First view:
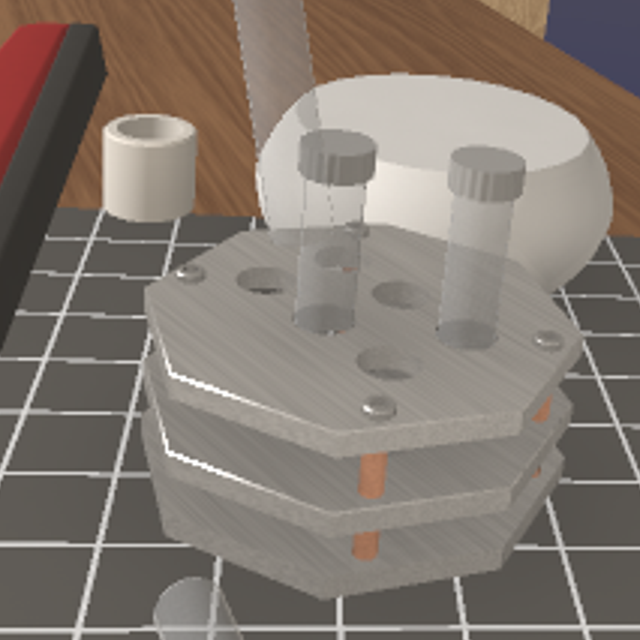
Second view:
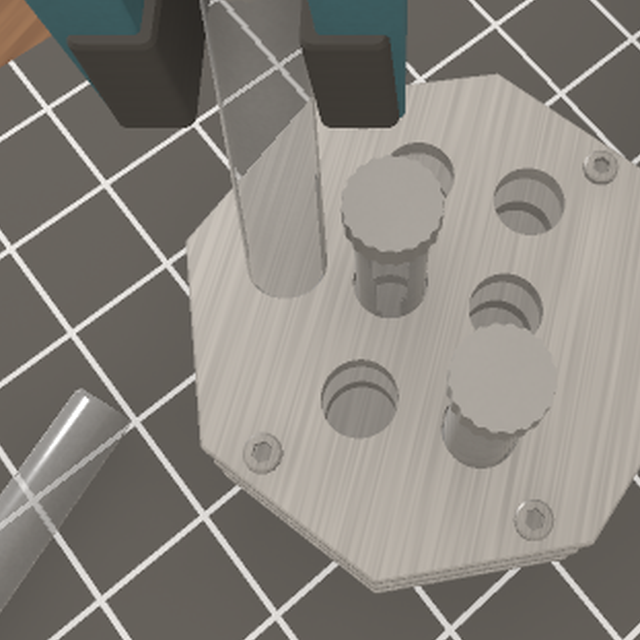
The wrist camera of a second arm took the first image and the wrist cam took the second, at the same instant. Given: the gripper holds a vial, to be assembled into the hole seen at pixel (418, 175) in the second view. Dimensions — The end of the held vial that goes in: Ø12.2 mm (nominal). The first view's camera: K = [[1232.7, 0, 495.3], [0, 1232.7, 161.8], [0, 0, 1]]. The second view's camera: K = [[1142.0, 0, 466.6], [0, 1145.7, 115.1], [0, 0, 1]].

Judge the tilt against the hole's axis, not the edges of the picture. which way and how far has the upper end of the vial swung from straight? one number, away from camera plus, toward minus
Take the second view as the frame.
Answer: +14.6°

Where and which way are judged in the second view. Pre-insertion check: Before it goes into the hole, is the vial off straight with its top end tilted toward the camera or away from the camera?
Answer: Its top end is tilted 14.6° away from the camera.

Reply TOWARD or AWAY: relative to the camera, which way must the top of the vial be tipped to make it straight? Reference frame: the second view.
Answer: TOWARD

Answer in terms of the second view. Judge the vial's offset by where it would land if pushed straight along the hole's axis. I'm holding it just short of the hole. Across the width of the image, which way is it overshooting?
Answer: To the left.

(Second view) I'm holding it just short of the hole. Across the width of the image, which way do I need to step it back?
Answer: To the right.

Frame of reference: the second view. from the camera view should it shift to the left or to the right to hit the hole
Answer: to the right

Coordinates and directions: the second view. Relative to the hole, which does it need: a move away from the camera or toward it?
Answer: away

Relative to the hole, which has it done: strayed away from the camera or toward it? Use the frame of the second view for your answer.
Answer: toward
